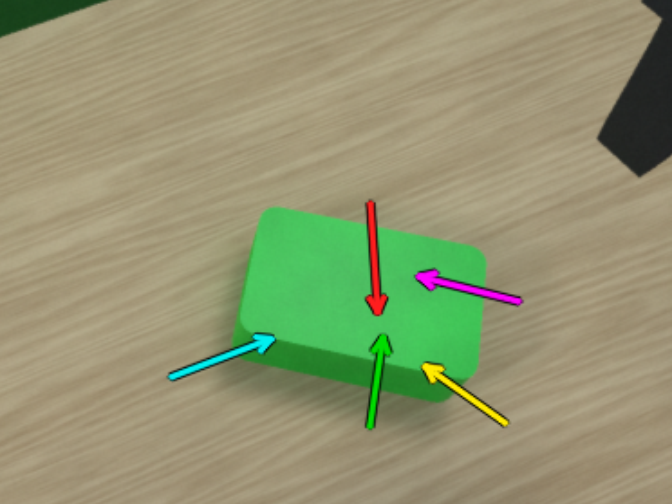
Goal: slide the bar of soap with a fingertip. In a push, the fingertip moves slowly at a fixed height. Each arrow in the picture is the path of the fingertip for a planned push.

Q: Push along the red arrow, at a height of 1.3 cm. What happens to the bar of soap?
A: It slides, and turns clockwise by about 20° (seen from above).
